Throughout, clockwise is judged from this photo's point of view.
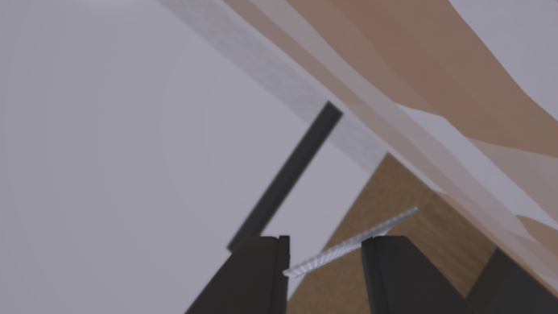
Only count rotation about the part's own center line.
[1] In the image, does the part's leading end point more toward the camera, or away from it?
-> Away
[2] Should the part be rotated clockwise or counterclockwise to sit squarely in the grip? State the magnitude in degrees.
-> Clockwise, 25°
